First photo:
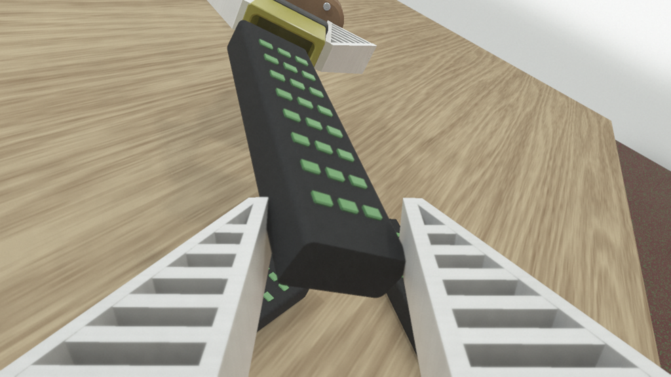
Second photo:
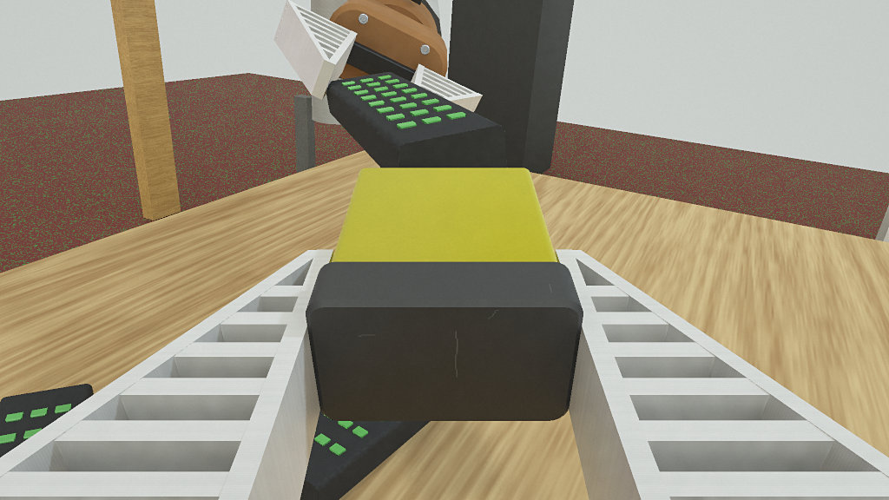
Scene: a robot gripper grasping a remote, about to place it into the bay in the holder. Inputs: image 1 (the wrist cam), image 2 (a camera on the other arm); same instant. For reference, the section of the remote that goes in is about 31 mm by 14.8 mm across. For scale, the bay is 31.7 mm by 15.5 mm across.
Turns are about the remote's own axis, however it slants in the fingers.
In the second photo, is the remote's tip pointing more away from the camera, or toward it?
Toward
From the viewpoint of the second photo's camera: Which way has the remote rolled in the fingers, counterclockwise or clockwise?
Counterclockwise
